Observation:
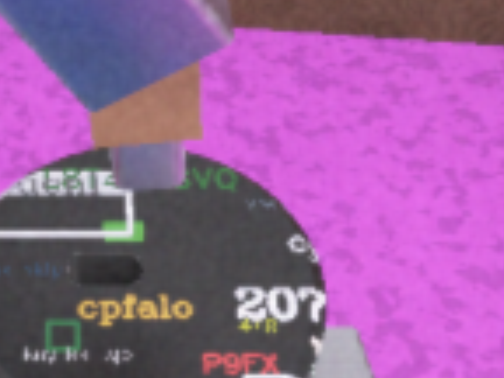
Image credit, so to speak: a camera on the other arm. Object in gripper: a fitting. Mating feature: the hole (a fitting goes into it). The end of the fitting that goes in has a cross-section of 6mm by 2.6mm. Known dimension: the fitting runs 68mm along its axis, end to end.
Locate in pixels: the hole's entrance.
(104, 268)
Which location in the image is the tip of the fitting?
(149, 179)
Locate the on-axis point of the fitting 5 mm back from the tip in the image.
(146, 134)
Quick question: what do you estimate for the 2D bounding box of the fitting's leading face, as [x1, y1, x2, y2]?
[113, 167, 185, 192]
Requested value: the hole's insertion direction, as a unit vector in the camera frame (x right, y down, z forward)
[0.00, 0.64, 0.76]
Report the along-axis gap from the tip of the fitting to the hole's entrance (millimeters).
13.1 mm
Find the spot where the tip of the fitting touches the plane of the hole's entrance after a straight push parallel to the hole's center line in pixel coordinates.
(141, 270)
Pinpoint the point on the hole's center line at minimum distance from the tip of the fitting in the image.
(109, 177)
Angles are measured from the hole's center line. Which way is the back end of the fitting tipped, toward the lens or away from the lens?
Away from the lens
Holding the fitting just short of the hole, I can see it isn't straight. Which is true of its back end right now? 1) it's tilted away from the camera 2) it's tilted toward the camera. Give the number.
1
